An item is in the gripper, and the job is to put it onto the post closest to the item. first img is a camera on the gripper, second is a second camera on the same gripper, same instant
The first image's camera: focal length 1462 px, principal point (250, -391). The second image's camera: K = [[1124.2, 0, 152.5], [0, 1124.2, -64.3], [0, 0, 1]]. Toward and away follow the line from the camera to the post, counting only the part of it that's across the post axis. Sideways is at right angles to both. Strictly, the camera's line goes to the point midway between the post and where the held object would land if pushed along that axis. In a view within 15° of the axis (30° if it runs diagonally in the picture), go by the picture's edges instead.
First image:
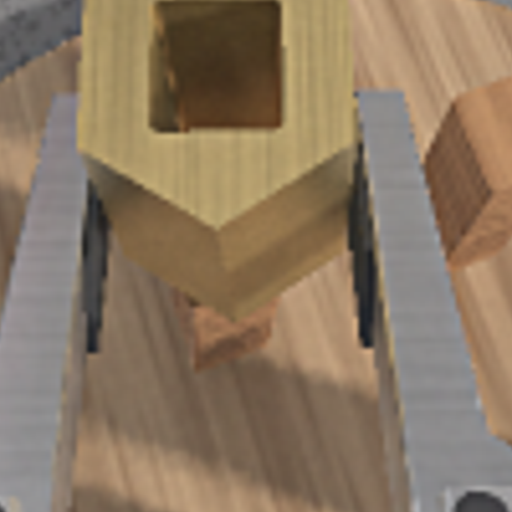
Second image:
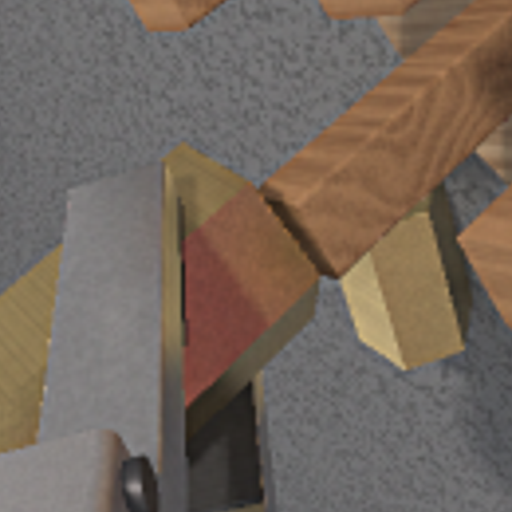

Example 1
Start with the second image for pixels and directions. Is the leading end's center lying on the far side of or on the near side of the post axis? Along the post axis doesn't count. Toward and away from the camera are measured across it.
far side
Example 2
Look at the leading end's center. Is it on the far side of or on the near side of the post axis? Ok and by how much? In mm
far side, 2.7 mm
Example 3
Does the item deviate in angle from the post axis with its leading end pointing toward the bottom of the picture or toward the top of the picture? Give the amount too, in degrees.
up, 1°
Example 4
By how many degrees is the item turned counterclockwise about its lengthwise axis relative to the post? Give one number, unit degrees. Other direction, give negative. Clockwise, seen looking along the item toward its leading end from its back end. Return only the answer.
-19
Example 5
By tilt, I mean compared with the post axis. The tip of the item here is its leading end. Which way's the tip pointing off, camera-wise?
Toward the camera.
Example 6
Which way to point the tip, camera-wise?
Away from the camera.
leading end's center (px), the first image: (234, 189)
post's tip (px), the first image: (222, 239)
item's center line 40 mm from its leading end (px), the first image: (219, 88)
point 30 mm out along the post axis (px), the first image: (224, 182)
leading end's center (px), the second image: (249, 228)
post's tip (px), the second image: (292, 236)
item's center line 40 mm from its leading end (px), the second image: (24, 432)
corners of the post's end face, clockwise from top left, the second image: (246, 194), (294, 203), (341, 280), (290, 266)
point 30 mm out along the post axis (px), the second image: (128, 384)
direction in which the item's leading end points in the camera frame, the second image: [0.74, -0.55, 0.38]
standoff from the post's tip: 3.1 mm
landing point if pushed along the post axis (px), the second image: (264, 214)
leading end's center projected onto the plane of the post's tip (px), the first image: (233, 194)
